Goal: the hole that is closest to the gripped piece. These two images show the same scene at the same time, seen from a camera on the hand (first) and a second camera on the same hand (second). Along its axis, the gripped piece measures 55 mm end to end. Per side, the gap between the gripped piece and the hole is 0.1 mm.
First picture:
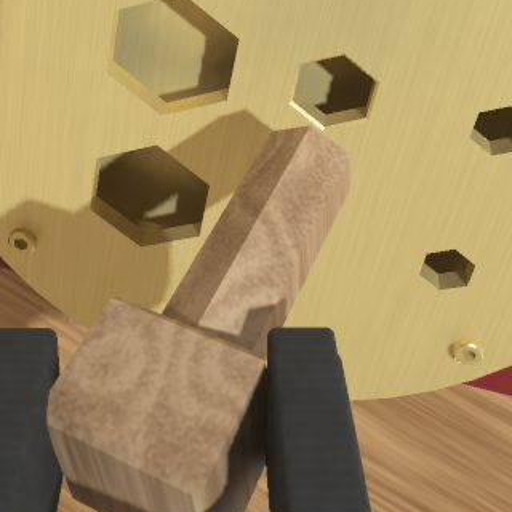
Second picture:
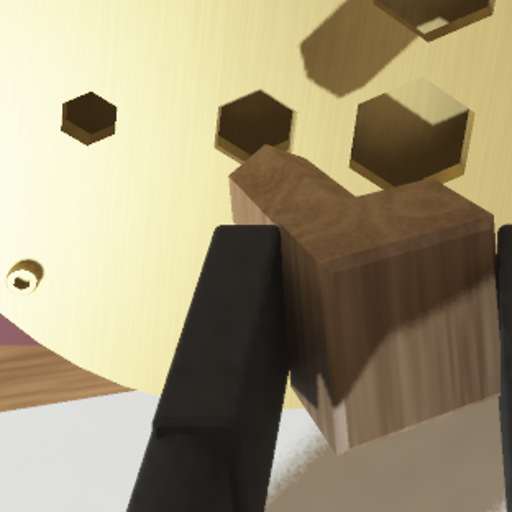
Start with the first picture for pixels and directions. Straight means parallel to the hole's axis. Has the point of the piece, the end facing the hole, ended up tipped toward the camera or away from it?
Toward the camera
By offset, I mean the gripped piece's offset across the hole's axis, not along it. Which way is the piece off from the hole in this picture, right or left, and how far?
Left, 2 mm
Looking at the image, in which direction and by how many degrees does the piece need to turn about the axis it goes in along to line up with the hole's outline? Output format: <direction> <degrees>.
clockwise 10
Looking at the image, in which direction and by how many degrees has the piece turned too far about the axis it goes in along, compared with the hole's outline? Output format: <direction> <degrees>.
counterclockwise 10
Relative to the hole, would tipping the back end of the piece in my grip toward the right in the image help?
Yes
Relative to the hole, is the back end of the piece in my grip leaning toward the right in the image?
No
